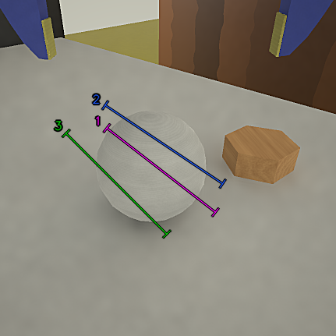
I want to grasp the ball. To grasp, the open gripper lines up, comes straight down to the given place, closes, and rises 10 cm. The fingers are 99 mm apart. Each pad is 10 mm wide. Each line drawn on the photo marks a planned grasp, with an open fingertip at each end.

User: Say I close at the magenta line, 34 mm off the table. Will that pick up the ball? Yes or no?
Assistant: Yes
